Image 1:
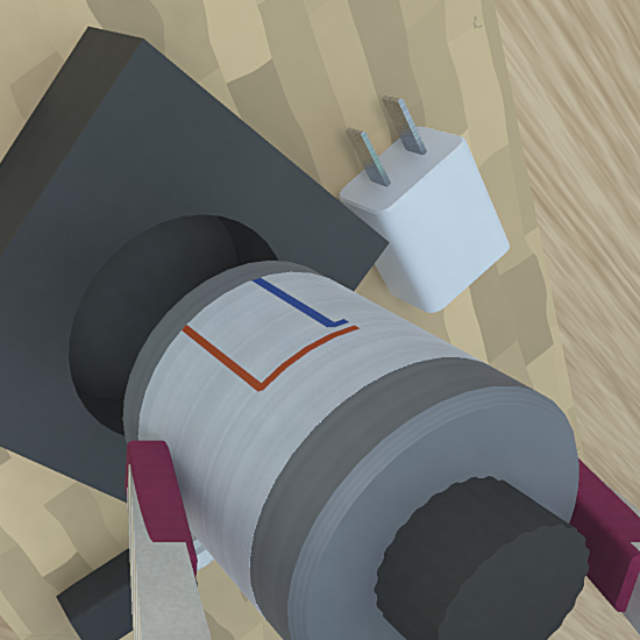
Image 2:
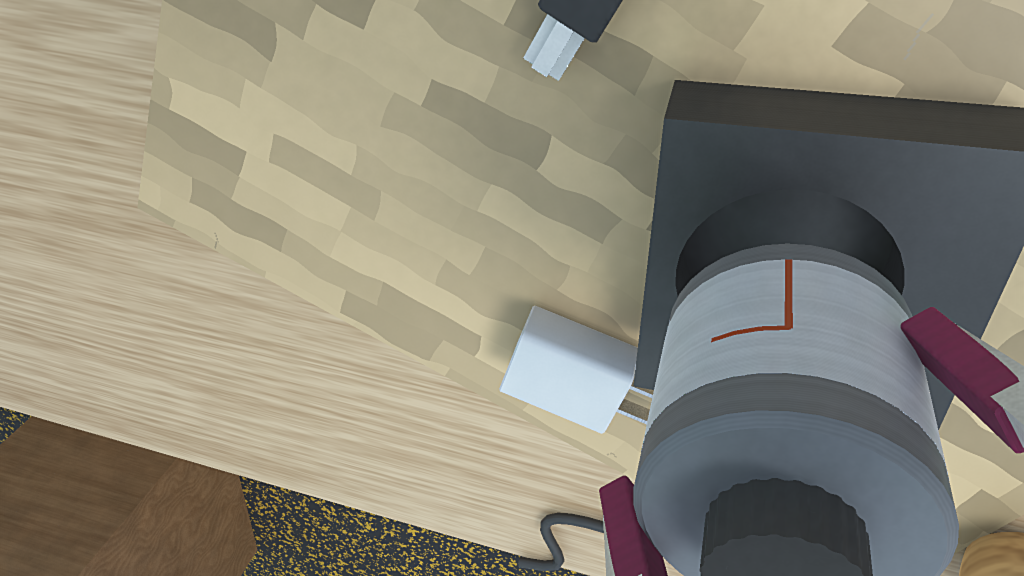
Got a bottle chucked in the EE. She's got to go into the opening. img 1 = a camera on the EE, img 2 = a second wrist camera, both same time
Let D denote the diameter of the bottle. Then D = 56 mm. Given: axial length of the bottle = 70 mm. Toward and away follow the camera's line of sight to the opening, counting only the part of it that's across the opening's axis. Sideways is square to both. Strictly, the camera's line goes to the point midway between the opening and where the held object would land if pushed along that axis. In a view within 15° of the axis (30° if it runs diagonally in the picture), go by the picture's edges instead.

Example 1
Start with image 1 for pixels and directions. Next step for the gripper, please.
It's lined up and straight, so push it straight in.
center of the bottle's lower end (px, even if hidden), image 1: (237, 381)
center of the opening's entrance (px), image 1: (182, 333)
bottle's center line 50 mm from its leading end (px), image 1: (410, 522)
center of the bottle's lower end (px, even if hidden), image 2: (785, 337)
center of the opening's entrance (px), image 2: (784, 285)
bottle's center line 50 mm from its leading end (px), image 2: (784, 496)
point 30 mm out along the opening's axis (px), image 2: (787, 355)
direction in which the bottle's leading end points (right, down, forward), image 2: [0.30, -0.56, 0.78]
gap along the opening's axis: 24.2 mm
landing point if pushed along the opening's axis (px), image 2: (783, 282)
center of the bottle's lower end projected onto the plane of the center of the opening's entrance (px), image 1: (182, 336)
